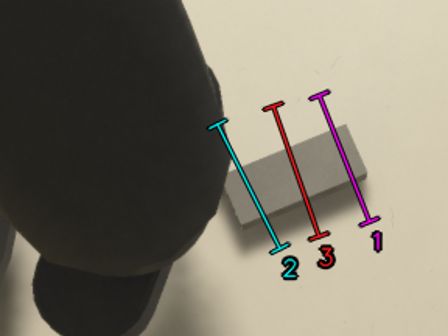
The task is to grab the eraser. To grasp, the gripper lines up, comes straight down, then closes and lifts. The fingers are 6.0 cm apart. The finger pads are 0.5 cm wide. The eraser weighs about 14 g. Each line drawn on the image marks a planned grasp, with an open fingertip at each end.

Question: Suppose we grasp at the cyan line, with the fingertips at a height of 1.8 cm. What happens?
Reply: The fingers miss it, and close on air.
